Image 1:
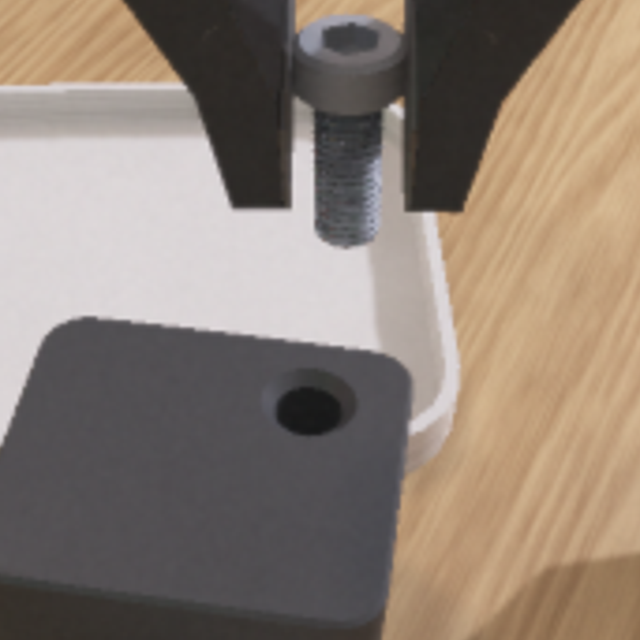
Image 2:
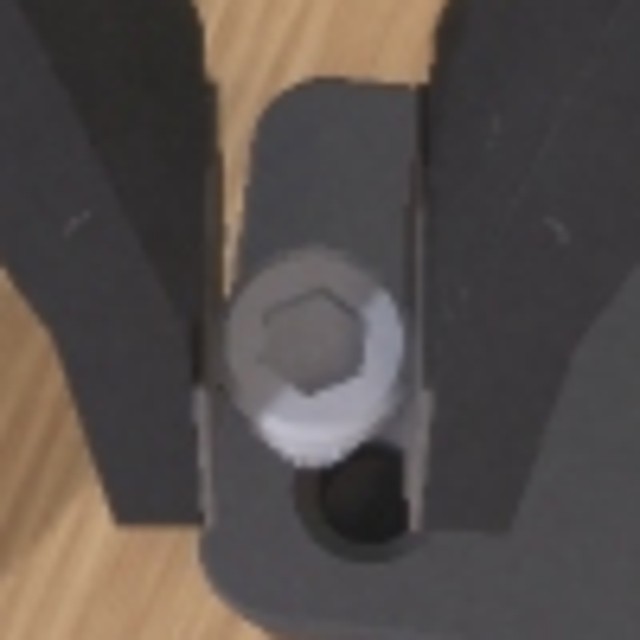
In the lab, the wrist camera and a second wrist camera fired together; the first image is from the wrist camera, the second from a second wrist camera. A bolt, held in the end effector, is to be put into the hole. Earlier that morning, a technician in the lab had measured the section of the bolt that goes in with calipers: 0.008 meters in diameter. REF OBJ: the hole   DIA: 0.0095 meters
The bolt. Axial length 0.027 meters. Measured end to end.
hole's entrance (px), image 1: (309, 401)
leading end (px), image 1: (346, 229)
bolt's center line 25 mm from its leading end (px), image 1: (349, 55)
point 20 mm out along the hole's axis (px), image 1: (316, 293)
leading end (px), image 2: (313, 414)
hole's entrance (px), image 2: (369, 488)
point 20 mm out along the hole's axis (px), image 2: (360, 458)
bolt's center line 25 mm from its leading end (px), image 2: (314, 347)
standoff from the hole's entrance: 32 mm
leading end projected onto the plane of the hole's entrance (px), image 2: (335, 469)
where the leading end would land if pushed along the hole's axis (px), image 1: (330, 411)
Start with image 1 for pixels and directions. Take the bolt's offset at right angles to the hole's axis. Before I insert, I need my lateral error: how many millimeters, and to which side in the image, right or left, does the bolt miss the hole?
3 mm, right
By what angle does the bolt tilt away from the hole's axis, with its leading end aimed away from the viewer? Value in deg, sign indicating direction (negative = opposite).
+1
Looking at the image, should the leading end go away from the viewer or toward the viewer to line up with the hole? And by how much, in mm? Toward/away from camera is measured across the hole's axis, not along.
away, 2 mm
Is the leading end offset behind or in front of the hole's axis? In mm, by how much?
in front, 2 mm
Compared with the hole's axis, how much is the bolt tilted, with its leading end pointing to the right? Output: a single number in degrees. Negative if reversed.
+3
